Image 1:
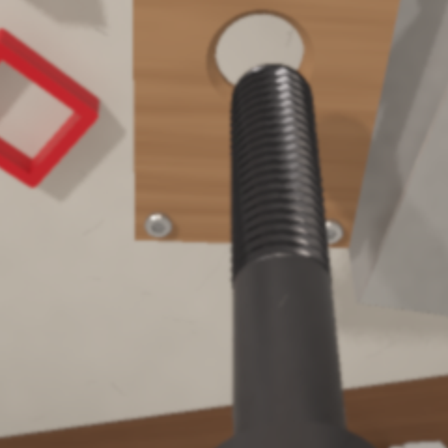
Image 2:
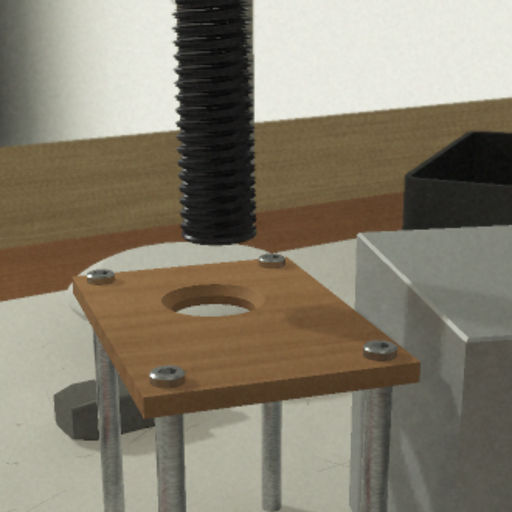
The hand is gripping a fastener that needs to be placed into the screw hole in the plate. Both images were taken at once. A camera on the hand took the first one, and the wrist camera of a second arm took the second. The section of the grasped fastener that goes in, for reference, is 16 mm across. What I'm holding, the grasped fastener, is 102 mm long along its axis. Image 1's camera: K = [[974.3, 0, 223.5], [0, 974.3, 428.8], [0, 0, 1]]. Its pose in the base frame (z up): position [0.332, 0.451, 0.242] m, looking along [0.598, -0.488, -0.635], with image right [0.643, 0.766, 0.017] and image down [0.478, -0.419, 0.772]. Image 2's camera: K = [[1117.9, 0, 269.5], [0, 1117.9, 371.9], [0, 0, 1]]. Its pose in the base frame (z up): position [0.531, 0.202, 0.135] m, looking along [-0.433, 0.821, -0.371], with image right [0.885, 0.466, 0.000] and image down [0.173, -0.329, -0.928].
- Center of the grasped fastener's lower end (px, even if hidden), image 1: (271, 99)
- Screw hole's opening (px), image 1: (260, 62)
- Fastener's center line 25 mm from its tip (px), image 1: (275, 179)
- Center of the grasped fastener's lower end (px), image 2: (219, 236)
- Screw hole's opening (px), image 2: (213, 299)
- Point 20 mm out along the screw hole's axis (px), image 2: (211, 205)
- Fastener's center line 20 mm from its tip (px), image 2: (215, 137)
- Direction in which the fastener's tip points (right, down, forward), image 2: [0.02, 0.93, 0.38]
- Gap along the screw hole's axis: 13.4 mm
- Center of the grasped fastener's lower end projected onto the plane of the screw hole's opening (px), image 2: (220, 298)
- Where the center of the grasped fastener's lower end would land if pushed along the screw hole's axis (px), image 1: (268, 61)

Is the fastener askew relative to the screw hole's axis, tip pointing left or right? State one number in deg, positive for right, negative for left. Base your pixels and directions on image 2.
+1

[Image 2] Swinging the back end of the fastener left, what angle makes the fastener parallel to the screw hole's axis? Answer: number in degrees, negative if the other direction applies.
-1

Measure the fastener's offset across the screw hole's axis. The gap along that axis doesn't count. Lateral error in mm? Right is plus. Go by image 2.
1.4 mm
